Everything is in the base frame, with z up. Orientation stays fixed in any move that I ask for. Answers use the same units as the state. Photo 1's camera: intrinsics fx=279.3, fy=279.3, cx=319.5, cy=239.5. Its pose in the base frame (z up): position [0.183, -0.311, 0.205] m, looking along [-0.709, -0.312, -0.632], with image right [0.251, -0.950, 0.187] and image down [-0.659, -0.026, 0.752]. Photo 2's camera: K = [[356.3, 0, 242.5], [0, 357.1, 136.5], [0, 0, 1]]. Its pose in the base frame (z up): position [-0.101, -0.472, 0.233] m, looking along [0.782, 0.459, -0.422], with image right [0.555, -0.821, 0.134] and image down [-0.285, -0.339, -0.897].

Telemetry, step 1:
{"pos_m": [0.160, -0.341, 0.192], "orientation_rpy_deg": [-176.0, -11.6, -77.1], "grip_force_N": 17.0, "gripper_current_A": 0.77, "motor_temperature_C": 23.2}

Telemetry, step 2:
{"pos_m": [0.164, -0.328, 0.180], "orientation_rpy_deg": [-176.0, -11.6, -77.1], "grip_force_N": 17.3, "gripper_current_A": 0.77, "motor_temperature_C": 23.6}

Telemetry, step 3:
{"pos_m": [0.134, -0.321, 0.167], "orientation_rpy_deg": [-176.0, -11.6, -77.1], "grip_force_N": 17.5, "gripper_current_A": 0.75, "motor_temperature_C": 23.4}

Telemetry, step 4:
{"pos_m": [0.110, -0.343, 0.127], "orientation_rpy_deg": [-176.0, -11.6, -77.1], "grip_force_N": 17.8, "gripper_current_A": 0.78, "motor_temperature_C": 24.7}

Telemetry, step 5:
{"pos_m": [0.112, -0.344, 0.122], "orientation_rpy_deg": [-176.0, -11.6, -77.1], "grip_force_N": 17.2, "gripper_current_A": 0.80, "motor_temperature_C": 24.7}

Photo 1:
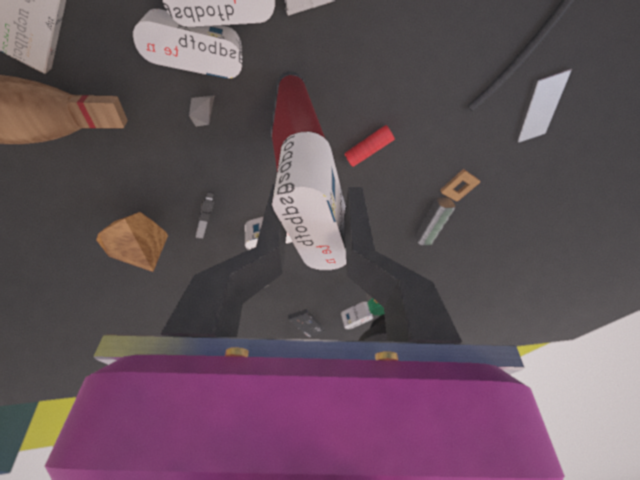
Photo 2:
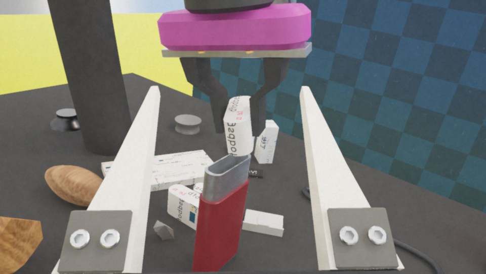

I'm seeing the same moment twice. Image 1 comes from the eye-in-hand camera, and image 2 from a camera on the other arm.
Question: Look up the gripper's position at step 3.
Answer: [0.134, -0.321, 0.167]
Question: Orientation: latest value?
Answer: [-176.0, -11.6, -77.1]
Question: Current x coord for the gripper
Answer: 0.112
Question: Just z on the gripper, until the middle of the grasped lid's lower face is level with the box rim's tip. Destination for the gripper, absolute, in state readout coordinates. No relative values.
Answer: [0.112, -0.344, 0.111]
